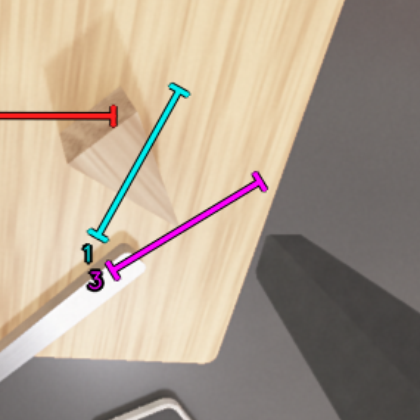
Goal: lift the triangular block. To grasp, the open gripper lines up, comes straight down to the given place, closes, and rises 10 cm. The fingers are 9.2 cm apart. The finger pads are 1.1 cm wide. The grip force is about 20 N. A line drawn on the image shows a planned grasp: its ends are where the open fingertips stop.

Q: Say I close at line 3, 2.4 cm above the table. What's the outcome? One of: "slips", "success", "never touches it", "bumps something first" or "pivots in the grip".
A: never touches it
